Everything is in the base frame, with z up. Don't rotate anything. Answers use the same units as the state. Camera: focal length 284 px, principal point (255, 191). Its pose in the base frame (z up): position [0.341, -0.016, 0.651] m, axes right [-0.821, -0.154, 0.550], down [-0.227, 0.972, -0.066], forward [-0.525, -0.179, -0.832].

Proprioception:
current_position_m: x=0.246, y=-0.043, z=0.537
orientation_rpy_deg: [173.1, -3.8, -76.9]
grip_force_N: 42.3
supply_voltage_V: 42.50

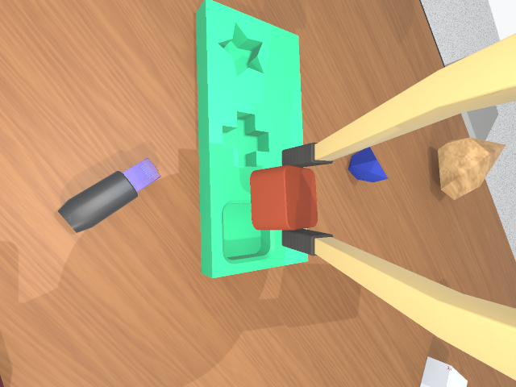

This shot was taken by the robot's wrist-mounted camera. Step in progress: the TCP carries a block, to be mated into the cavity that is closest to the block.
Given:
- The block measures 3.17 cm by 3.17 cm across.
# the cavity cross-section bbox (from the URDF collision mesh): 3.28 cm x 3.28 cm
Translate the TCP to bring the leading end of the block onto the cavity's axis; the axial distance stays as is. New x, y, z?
x=0.245, y=-0.025, z=0.537
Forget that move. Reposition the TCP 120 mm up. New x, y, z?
x=0.246, y=-0.043, z=0.657
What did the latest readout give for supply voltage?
42.50 V
